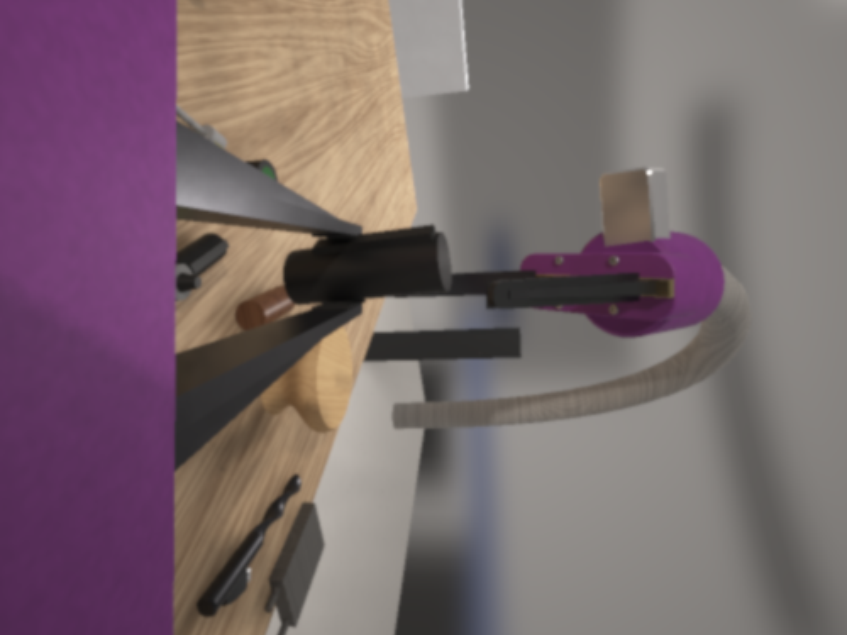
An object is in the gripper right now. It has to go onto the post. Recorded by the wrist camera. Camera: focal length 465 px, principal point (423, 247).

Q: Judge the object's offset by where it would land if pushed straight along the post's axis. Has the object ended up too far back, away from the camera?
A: Yes
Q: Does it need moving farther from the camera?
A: No.
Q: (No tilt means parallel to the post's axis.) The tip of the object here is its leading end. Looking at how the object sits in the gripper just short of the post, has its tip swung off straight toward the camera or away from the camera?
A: Its tip has swung 8.6° away from the camera.
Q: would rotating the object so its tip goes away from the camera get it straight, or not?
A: no
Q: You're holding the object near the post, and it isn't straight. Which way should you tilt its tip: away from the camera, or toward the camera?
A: toward
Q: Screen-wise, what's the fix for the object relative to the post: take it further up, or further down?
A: Take it further down on the screen.
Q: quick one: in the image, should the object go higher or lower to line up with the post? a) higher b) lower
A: b
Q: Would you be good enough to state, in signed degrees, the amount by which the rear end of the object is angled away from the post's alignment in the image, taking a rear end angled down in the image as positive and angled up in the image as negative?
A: -5.8°
